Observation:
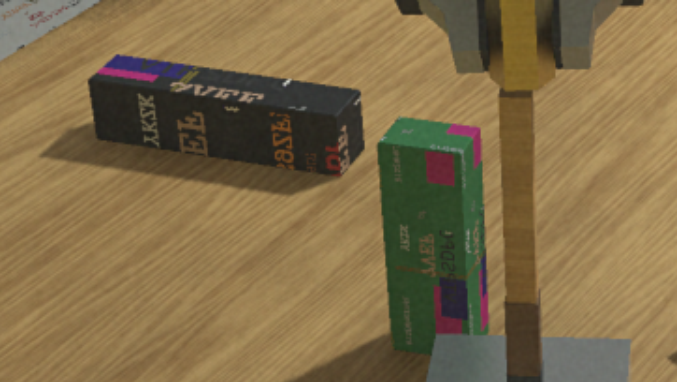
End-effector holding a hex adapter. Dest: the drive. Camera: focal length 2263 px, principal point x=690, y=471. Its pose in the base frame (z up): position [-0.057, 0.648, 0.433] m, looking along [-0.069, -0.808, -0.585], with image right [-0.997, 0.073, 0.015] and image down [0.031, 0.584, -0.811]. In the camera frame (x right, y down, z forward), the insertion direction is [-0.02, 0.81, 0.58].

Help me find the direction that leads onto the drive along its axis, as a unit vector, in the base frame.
[0.00, 0.00, -1.00]

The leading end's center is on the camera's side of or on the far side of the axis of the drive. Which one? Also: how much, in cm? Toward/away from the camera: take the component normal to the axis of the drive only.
Camera's side, 0.5 cm

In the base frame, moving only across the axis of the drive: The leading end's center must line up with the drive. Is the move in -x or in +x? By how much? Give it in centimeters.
+x, 0.2 cm

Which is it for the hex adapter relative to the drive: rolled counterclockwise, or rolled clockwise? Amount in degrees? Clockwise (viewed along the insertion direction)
Counterclockwise, 3 deg

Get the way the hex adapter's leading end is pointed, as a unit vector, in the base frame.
[-0.02, 0.00, -1.00]

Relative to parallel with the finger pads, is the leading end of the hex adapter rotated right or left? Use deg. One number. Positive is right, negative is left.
-1

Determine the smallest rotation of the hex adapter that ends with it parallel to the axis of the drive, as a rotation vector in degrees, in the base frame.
[0, -1, 0]

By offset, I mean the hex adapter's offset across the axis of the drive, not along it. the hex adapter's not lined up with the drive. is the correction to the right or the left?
to the left

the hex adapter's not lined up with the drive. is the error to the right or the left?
to the right

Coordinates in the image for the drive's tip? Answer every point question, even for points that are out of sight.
x=515, y=90

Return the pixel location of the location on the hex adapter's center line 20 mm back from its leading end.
x=519, y=14

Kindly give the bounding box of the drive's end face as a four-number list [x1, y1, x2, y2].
[497, 83, 533, 98]

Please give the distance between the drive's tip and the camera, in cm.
67.4 cm

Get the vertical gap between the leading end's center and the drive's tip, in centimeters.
0.6 cm

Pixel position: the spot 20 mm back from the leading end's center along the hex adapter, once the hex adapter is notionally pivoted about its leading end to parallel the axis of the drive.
x=520, y=14

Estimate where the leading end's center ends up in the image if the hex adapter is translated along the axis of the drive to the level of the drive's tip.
x=523, y=97
